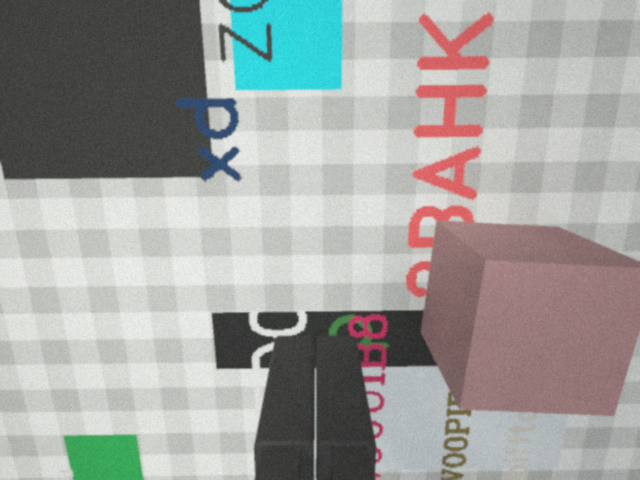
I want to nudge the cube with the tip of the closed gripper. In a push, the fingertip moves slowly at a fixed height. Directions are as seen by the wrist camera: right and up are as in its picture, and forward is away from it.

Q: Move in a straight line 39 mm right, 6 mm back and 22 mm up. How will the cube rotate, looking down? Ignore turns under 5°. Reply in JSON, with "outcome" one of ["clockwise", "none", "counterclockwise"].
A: {"outcome": "clockwise"}
